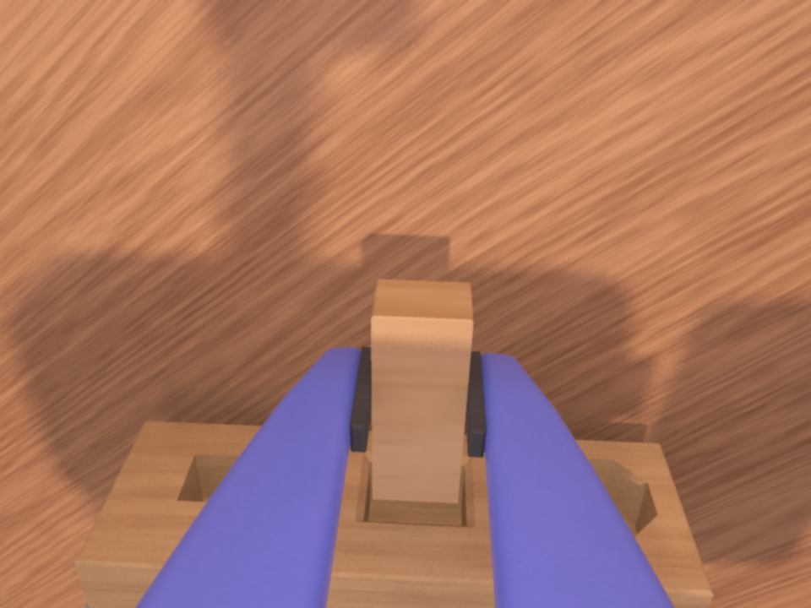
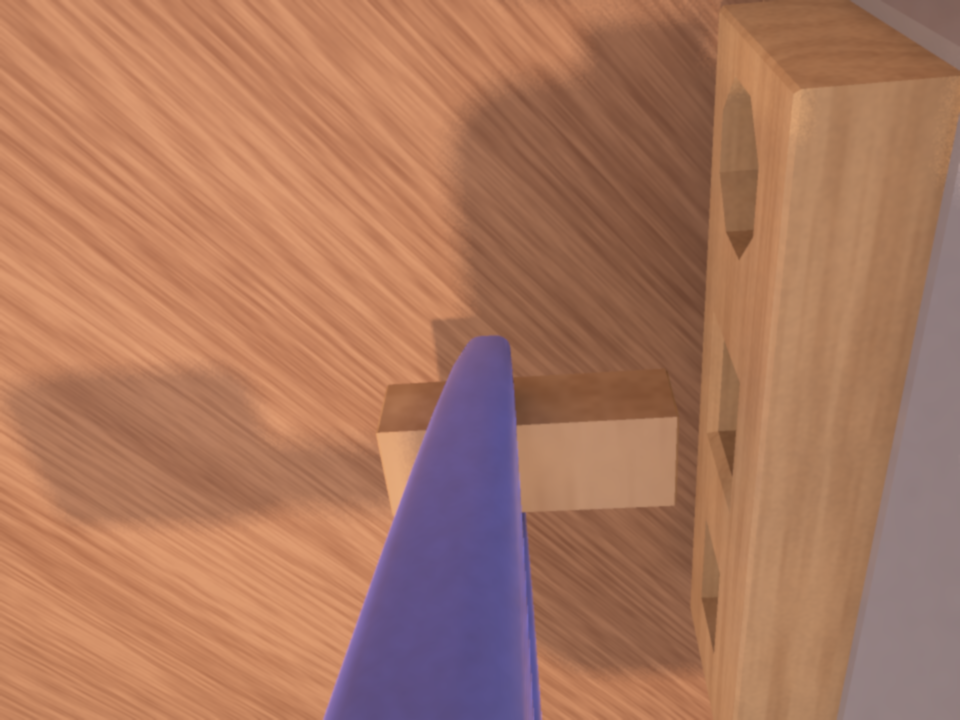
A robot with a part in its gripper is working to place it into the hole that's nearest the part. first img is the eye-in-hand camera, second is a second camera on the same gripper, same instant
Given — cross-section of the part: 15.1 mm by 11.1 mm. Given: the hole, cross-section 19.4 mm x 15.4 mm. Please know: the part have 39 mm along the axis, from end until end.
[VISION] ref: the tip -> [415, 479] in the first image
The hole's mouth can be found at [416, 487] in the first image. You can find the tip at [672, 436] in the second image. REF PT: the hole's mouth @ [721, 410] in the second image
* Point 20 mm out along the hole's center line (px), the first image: [419, 409]
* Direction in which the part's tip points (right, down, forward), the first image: [-0.02, 0.84, 0.55]
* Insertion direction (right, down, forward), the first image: [-0.02, 0.84, 0.55]
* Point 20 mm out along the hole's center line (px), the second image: [579, 418]
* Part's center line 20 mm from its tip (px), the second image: [526, 444]
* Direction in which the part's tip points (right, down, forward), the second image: [0.99, -0.06, -0.09]
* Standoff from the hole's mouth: 8 mm
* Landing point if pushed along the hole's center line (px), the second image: [728, 433]
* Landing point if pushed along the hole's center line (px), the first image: [414, 507]

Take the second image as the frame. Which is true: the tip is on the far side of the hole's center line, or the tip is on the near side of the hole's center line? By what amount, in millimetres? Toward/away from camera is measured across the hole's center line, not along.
4 mm to the near side

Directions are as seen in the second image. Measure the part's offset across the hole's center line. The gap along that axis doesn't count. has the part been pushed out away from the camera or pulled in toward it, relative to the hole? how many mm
pulled in toward the camera, 4 mm

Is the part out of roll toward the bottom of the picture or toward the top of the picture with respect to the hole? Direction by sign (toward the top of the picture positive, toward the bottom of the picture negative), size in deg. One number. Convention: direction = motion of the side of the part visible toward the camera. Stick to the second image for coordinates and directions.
0
